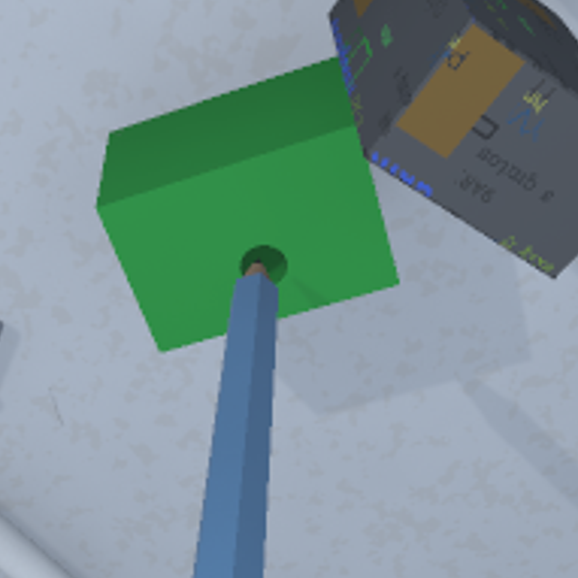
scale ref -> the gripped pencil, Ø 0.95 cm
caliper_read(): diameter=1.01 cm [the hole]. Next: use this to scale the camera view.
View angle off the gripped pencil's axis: 21.9°
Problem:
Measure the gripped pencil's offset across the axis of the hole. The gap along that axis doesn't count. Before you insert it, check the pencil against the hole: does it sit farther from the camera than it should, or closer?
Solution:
Closer
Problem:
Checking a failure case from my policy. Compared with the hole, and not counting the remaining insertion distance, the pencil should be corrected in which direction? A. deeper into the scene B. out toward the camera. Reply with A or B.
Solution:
A
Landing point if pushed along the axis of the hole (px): (257, 244)
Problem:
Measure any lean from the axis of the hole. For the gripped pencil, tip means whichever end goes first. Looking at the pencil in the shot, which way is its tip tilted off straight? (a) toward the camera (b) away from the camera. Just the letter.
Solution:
b
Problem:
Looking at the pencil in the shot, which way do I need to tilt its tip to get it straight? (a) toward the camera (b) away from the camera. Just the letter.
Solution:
a
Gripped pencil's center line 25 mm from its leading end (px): (253, 312)
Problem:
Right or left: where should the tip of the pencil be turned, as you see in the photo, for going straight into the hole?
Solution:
left
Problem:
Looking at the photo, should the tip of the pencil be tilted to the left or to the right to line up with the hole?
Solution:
To the left.
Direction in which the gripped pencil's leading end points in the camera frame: [0.07, -0.54, 0.84]
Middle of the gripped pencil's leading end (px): (258, 261)
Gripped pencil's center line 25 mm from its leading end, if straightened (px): (262, 327)
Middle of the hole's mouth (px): (263, 266)
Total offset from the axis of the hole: 5.5 mm
